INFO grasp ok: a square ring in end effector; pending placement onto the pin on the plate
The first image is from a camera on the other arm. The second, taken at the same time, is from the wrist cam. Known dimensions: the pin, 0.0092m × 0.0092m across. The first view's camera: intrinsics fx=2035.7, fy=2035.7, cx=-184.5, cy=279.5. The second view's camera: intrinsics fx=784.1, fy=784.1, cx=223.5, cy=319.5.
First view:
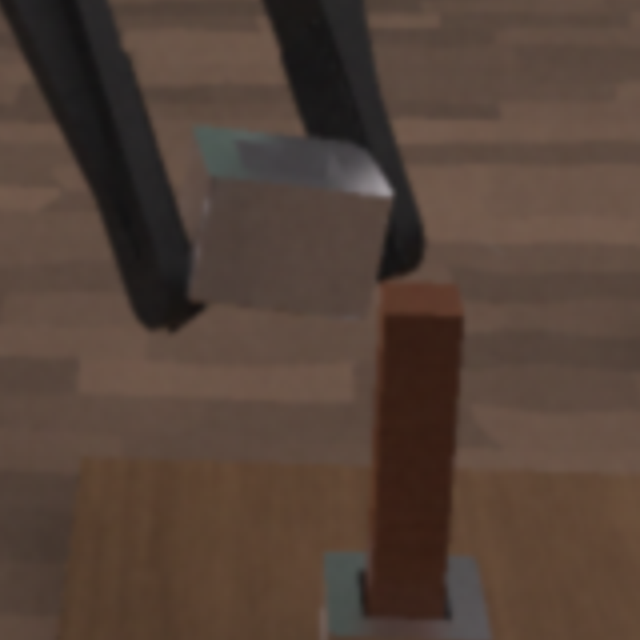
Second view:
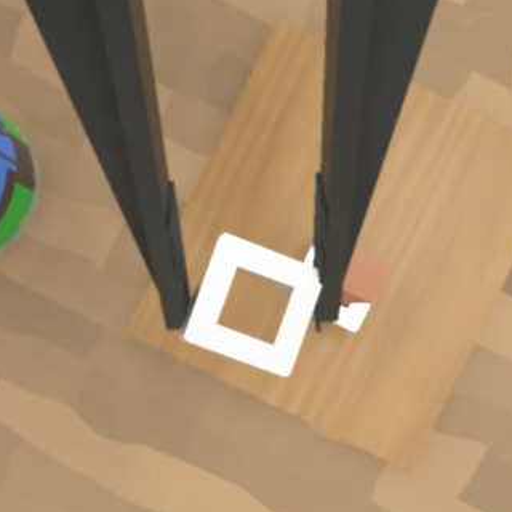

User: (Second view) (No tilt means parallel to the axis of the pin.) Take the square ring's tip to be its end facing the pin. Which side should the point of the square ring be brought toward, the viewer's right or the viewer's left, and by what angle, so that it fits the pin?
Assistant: The viewer's right, 10°
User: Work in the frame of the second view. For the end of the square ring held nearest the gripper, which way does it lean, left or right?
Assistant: right
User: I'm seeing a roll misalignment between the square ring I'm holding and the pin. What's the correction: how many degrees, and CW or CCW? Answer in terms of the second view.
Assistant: 6° CW
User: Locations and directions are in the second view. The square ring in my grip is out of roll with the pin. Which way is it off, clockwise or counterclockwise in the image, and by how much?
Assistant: Counterclockwise, by 6°.
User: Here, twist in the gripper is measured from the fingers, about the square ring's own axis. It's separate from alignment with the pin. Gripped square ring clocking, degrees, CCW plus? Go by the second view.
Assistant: -23°
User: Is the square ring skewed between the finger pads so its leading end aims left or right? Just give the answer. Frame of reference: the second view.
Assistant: left
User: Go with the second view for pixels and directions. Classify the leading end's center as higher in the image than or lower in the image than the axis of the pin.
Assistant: lower
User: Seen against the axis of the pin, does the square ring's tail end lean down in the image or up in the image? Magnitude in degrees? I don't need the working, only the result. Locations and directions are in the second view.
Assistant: up, 1°
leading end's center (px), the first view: (266, 280)
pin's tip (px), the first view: (421, 298)
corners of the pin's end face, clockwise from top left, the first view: (380, 282), (457, 283), (464, 315), (384, 314)
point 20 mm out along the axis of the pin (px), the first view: (430, 144)
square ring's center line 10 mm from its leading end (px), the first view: (281, 198)
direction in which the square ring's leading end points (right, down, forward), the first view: [-0.09, 0.93, 0.35]
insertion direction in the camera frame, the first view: [0.07, 0.91, 0.41]
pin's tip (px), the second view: (361, 273)
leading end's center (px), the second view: (242, 307)
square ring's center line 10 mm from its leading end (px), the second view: (251, 306)
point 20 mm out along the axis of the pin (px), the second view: (376, 268)
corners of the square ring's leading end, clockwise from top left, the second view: (212, 241), (306, 277), (272, 372), (177, 337)
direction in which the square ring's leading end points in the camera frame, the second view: [-0.13, 0.00, 0.99]
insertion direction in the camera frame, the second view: [0.04, -0.01, 1.00]
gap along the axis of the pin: 10 mm
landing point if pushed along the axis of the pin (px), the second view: (243, 307)
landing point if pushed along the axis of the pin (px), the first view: (264, 357)
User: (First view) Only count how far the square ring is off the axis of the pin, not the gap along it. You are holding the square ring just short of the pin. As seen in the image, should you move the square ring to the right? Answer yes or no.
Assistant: Yes
